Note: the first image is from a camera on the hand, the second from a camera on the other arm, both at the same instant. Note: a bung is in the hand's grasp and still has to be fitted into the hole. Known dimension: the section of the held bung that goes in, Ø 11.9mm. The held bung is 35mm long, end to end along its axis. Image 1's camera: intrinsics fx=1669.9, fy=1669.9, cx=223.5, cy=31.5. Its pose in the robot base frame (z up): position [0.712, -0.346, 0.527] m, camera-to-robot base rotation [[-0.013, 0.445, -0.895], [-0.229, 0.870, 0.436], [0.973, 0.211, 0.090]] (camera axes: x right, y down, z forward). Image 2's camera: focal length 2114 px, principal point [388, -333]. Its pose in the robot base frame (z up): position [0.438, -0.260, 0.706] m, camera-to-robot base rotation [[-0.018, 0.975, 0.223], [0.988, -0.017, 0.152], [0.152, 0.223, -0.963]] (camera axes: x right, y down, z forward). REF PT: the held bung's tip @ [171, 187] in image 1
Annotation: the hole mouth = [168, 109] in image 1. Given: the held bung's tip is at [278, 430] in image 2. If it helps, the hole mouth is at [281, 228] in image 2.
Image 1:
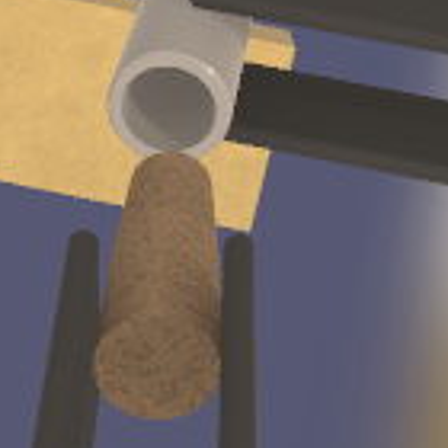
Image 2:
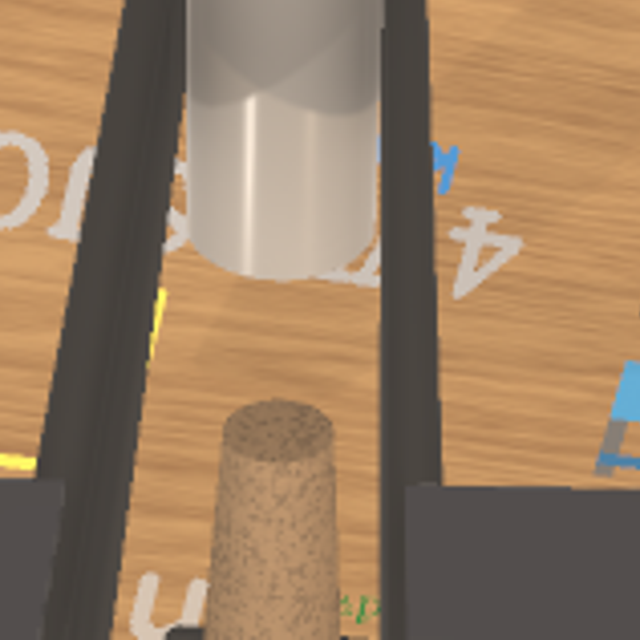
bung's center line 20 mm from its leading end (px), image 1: [163, 282]
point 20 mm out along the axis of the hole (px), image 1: [145, 189]
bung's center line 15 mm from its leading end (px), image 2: [273, 582]
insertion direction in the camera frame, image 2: [0.03, -0.95, -0.31]
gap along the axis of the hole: 18.5 mm
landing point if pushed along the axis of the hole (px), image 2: [281, 246]
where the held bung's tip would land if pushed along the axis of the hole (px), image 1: [190, 113]
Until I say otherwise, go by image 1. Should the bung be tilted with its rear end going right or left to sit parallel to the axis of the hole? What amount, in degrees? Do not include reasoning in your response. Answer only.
5 deg left
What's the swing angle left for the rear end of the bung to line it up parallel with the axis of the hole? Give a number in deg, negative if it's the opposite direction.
5
